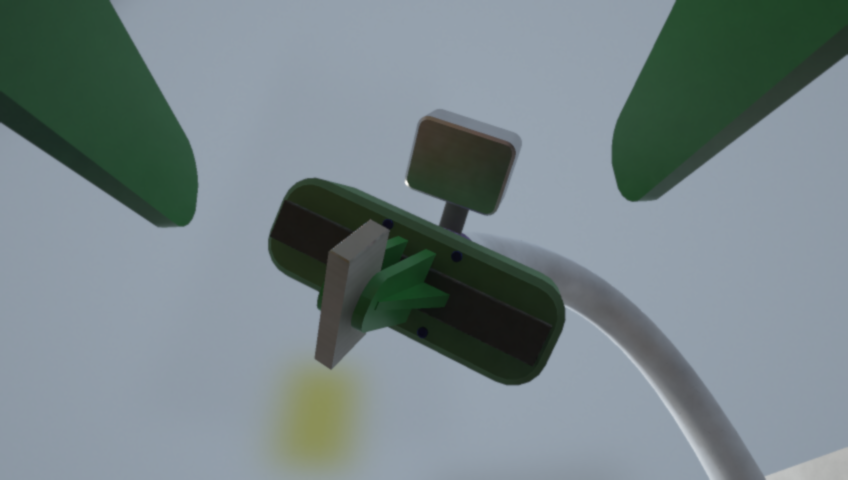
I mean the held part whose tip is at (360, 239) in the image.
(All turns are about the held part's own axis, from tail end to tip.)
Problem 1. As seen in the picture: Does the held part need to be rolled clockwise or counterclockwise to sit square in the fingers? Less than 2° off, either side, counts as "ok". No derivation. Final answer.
counterclockwise
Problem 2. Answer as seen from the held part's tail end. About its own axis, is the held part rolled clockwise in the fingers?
no
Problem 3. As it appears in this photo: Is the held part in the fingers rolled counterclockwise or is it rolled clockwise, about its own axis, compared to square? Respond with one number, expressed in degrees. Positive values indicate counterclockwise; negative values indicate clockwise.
-5.9
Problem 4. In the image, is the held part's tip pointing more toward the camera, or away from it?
toward
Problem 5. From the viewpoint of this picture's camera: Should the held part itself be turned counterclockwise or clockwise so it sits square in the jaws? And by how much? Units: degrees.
5.9° counterclockwise
